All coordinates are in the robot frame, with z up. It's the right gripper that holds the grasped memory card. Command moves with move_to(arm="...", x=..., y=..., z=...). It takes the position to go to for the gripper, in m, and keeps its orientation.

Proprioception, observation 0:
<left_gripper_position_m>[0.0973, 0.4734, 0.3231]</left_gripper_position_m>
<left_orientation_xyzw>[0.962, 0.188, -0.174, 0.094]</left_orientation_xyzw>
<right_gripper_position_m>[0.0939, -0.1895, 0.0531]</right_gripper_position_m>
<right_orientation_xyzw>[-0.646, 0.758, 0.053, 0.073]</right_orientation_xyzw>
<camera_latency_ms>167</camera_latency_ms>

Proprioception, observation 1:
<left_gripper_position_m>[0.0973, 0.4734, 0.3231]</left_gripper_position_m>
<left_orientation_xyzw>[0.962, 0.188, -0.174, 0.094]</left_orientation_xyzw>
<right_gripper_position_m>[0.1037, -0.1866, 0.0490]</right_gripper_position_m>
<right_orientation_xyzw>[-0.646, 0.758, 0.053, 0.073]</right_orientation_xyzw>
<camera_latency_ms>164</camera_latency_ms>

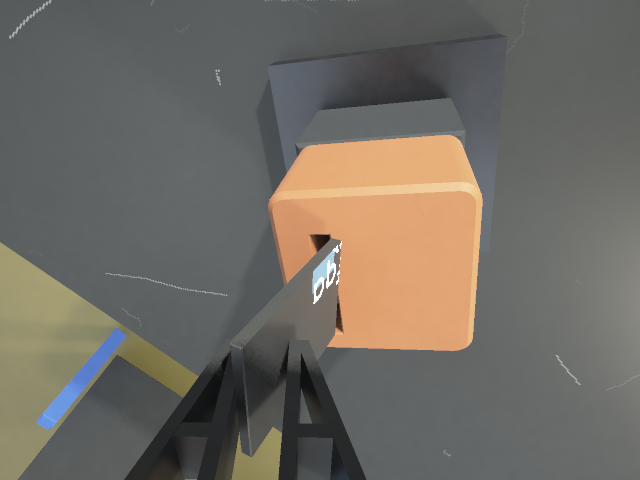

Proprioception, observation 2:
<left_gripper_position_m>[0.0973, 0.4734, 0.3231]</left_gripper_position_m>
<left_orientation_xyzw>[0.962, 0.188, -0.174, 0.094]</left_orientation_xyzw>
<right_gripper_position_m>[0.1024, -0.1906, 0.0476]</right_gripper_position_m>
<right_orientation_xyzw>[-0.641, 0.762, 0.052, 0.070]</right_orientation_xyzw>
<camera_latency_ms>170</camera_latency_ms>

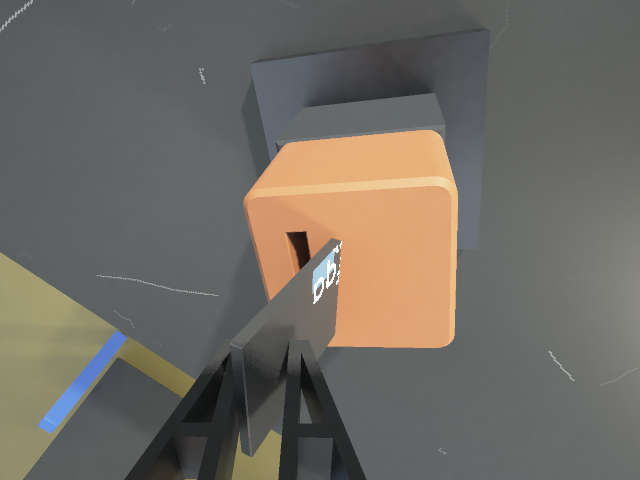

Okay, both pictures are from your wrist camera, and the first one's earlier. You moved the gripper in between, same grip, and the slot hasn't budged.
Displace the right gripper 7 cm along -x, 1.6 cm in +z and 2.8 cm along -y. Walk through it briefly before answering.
Now at [0.1024, -0.1906, 0.0476]
Move by [-0.0700, -0.0280, 0.0160]
x: 0.1024 - 0.0700 = 0.0324
y: -0.1906 - 0.0280 = -0.2186
z: 0.0476 + 0.0160 = 0.0636
Answer: move_to(arm="right", x=0.0324, y=-0.2186, z=0.0636)
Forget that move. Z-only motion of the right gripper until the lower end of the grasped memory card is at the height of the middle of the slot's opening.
move_to(arm="right", x=0.1024, y=-0.1906, z=0.0470)
